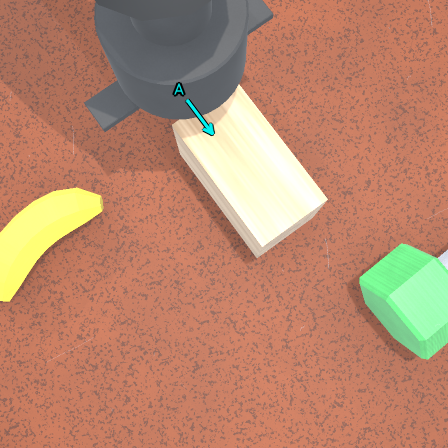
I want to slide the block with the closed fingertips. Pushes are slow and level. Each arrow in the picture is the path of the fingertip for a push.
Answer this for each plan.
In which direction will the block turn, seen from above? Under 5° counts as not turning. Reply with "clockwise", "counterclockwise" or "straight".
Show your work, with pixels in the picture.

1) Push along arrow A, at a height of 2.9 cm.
Center of mass: (247, 174)
Path: (187, 100) to (212, 133)
Looking along the push, its line passes 0.1 cm right of the center of mass.
That leaves almost no lever to turn it.
Answer: straight
